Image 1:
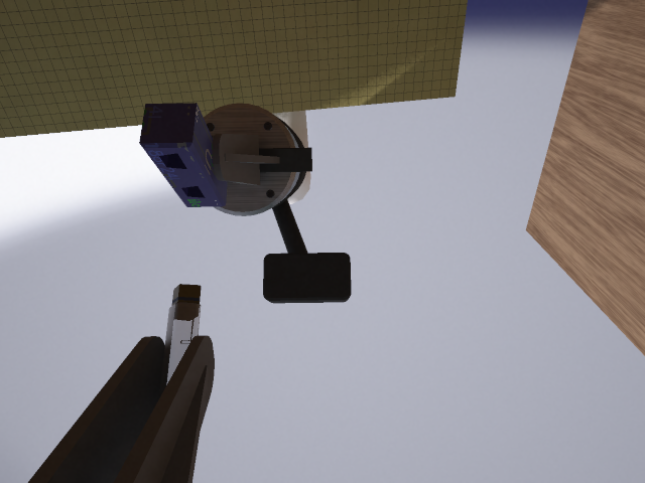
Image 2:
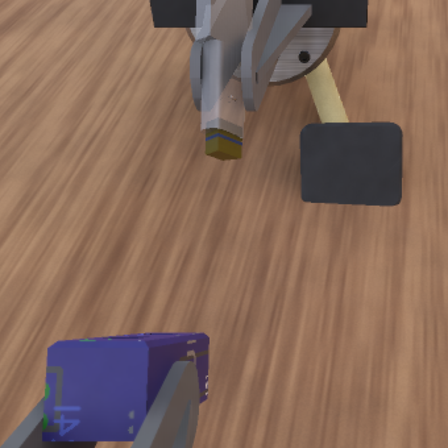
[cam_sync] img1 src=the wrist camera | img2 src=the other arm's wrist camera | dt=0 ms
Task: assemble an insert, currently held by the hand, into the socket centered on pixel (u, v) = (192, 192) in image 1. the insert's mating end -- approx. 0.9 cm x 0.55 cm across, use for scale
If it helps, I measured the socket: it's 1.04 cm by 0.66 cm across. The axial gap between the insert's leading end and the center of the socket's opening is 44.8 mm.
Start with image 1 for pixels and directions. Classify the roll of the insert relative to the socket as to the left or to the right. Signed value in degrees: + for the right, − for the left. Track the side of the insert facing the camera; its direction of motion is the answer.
32
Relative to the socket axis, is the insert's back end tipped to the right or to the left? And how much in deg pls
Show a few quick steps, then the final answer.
Tip at (186, 287)
10 mm back along its center line: (183, 323)
If it were straight, that would be at (183, 323)
The difference has a component of 0.0 px to the right
At about 3.9 px/mm, that's 0.0 / 3.9 = 0.0 mm
Its back end leans asin(0.0 / 10) = 0° that way
=> 0°
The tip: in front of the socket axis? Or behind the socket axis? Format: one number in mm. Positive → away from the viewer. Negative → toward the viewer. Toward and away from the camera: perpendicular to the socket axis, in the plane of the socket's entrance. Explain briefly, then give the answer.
Image 1: tip at (186, 287), socket at (192, 192)
Image 2: tip at (221, 156), socket at (125, 337)
Let g be the gap along the axis, d the offset away from image 1's camera, and s the offset to the right in image 1
s ≈ 1.0 mm
In image 1 it looks 26.3 mm out along the axis: 0.9 g + 0.43 d = 26.3
In image 2 it looks 21.3 mm across the axis (right is positive): -0.62 d + 0.78 s = 21.3
Solving: g = 45.0 mm, d = -33.1 mm
=> -33.1
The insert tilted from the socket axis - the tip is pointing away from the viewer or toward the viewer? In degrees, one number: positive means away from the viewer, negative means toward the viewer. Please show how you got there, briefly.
Tip at (186, 287)
10 mm back along its center line: (183, 323)
If it were straight, that would be at (183, 323)
The difference has a component of 0.0 px toward the viewer
At about 0.57 px/mm, that's 0.0 / 0.57 = 0.0 mm
Its back end leans asin(0.0 / 10) = 0° that way
=> 0
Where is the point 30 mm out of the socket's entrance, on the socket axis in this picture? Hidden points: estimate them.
(185, 267)
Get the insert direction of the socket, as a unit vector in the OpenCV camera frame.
[-0.01, -0.94, 0.34]
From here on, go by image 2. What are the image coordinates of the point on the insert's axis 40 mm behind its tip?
(225, 9)
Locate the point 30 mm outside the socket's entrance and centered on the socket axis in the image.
(132, 184)
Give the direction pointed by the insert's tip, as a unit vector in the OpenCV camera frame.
[0.00, 0.99, -0.12]
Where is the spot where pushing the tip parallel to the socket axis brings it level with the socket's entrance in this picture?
(217, 332)
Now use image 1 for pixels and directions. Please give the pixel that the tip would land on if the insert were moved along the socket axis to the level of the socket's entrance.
(200, 147)
